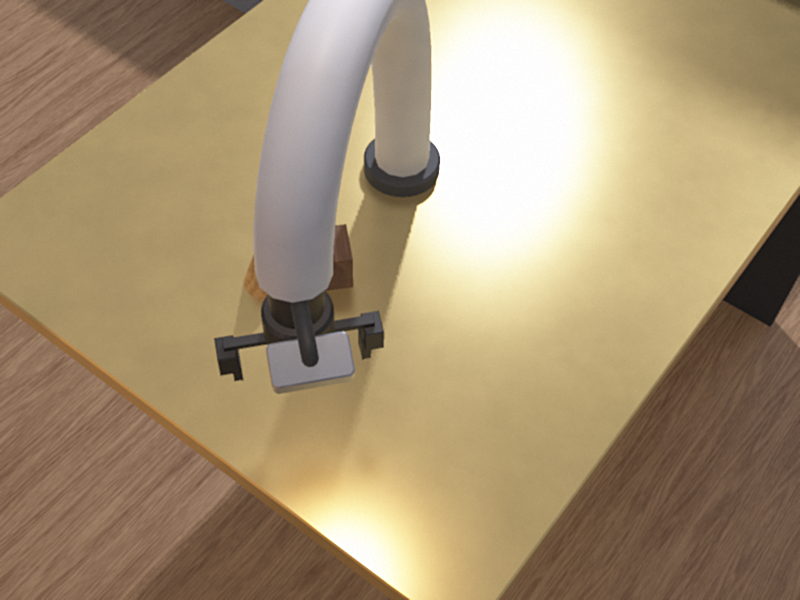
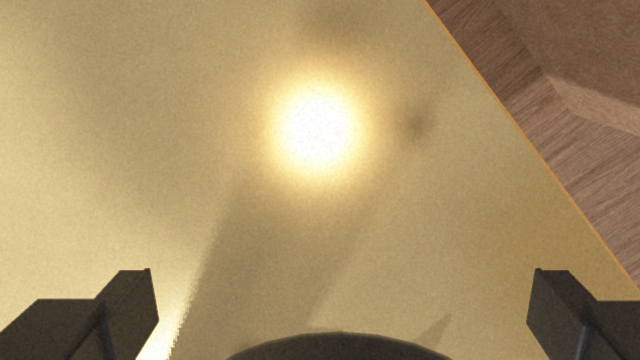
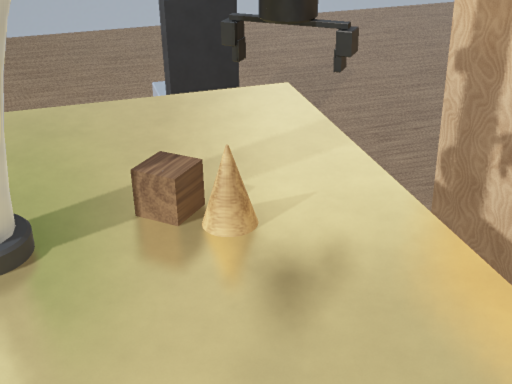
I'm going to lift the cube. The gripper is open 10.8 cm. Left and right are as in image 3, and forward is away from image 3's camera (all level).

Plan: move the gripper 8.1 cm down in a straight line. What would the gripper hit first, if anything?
Nothing
